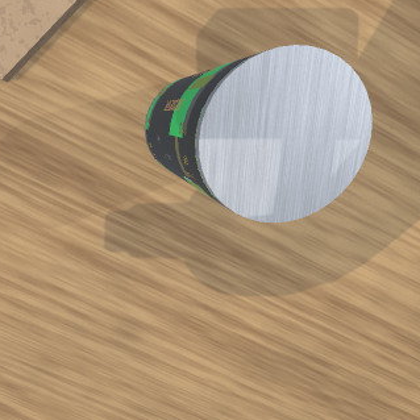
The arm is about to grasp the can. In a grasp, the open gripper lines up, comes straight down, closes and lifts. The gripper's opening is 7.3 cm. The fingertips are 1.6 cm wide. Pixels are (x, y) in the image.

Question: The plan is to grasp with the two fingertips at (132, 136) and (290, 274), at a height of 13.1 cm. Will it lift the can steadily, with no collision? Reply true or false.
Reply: false
